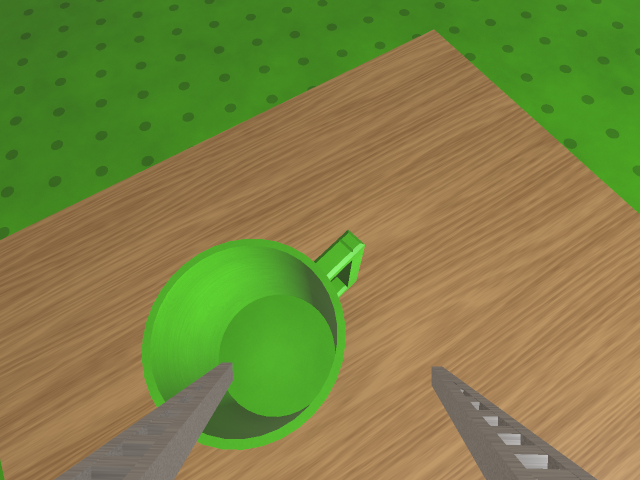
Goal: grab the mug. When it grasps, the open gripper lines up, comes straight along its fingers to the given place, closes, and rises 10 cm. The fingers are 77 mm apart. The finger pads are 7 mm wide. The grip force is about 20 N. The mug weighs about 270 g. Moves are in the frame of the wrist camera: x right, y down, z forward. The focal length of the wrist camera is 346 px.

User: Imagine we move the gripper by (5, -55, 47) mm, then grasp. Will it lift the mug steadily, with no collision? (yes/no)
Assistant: no
